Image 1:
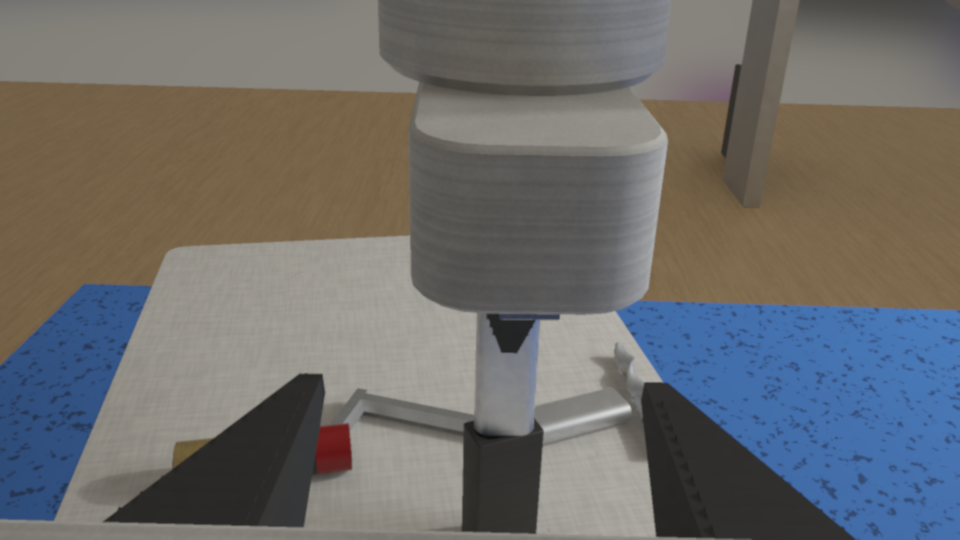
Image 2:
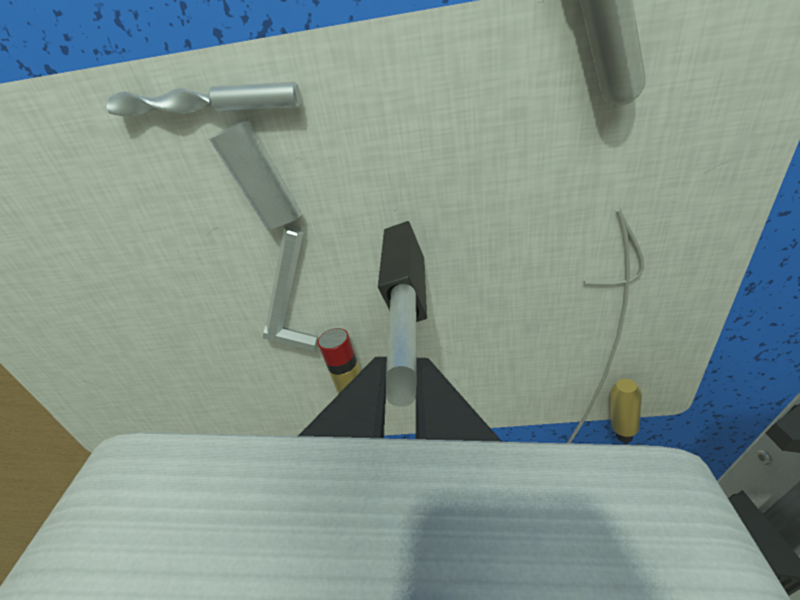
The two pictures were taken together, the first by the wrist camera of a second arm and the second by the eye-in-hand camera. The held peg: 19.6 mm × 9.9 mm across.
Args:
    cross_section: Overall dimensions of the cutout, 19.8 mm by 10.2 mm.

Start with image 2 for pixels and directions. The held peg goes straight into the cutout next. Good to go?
Not yet. Roll the held peg 22° counterclockwise, as seen from its tail end. Then slide it straight in.
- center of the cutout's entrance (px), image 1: x=503, y=426
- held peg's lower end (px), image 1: x=503, y=425
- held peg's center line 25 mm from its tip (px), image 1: x=506, y=361
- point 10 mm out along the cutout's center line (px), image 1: x=504, y=401
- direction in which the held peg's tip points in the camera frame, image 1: [-0.02, 0.90, 0.44]
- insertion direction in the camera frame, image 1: [-0.02, 0.90, 0.44]
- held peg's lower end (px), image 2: x=403, y=303
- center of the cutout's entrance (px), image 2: x=403, y=303
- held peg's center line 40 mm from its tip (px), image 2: x=401, y=375
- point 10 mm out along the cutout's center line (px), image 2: x=402, y=318
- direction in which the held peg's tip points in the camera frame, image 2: [0.02, -0.60, 0.80]
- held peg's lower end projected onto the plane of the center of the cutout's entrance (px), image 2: x=403, y=303
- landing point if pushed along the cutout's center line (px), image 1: x=503, y=426
